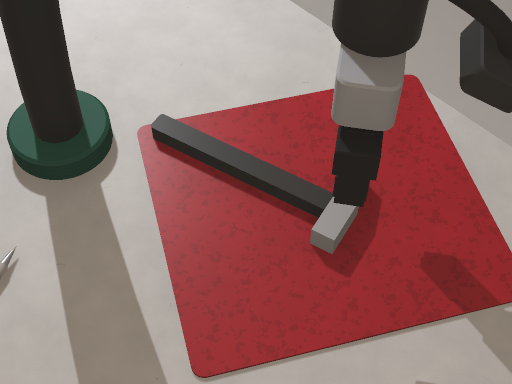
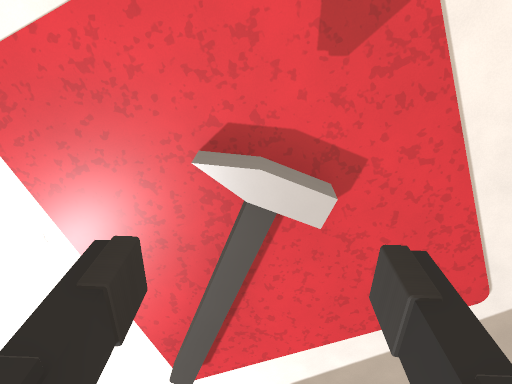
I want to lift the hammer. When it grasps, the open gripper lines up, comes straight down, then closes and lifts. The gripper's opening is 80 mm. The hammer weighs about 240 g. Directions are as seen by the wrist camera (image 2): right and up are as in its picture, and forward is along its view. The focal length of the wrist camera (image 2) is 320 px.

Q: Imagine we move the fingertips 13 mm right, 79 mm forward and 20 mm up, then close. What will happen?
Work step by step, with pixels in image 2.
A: Open fingertips: (212, 201) and (346, 205)
Their height above the table: 8 mm
Way in: clear.
The fingers overlap it by 13 mm from their tips.
Width at the pads: 54 mm
Once gripped, the pads press on it about 10° from head-on.
Weight: about 240 g
Center of mass: (266, 204), 9 mm horizontally from the middle of where it's gripped
The pads can hold that.
Answer: It's held firmly, and lifts cleanly.
